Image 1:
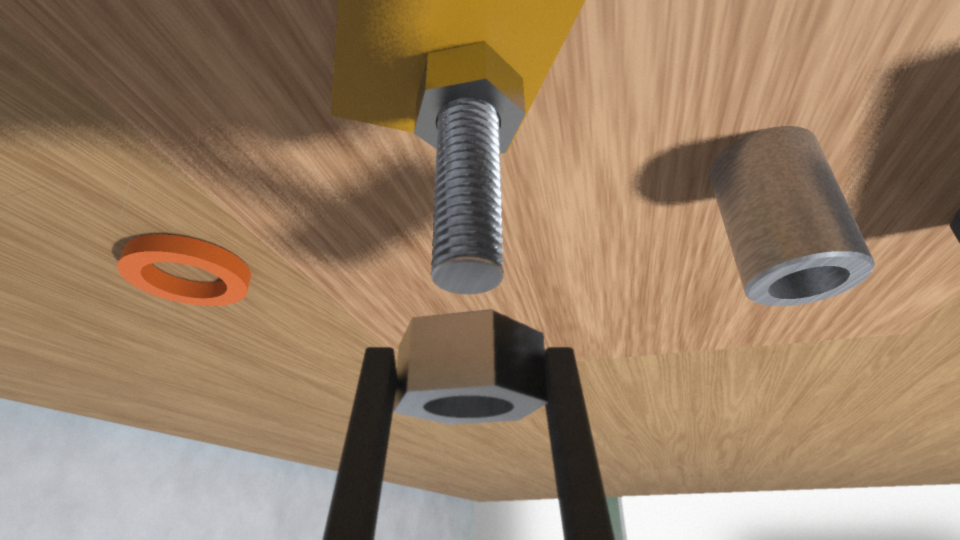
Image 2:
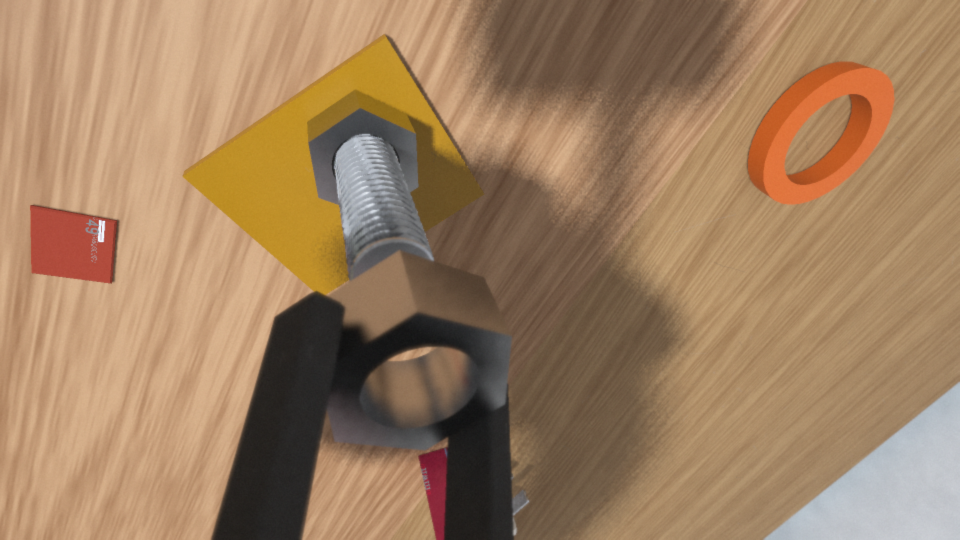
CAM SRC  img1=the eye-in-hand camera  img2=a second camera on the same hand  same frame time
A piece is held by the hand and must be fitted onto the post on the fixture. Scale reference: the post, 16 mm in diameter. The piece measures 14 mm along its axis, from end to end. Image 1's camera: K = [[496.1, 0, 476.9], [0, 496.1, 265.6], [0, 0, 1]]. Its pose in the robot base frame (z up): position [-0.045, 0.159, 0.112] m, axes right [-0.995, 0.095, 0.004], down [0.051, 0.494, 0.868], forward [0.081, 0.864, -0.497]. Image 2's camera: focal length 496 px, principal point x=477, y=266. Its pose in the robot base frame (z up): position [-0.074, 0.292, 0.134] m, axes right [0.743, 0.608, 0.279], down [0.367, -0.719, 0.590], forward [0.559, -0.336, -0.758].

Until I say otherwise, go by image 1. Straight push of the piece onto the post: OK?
Yes. It's lined up and straight, so push it straight on.
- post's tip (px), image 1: x=467, y=279
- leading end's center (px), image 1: x=468, y=338
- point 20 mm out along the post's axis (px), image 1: x=466, y=371
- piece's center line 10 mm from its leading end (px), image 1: x=468, y=388
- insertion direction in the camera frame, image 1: [0.00, -0.87, 0.50]
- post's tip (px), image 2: x=394, y=275
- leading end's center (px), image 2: x=405, y=324
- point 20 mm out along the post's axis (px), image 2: x=414, y=355
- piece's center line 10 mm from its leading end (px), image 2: x=416, y=370
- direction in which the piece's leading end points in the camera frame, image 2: [-0.28, -0.59, 0.76]
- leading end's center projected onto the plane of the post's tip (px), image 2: x=392, y=274
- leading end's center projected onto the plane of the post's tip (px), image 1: x=469, y=279
